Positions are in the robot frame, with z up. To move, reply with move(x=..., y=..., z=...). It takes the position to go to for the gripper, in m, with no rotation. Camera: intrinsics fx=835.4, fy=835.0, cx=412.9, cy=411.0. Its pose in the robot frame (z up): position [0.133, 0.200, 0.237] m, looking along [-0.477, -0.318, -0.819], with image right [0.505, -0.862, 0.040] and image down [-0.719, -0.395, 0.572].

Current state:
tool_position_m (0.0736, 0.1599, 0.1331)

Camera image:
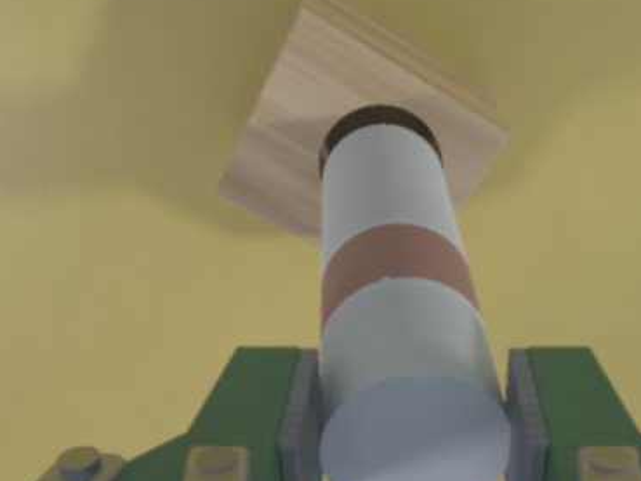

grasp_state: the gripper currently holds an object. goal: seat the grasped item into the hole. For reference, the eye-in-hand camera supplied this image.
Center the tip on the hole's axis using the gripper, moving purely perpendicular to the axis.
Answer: move(x=0.0744, y=0.1608, z=0.1331)
